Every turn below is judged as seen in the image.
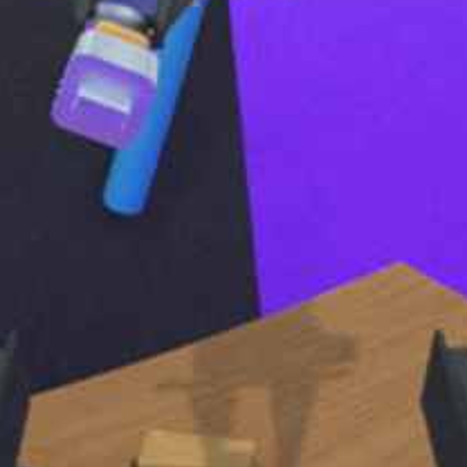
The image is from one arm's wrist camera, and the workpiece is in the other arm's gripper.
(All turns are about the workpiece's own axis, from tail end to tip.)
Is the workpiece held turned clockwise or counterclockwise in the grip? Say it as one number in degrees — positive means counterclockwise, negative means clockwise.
-17

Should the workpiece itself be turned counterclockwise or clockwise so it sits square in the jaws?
Counterclockwise
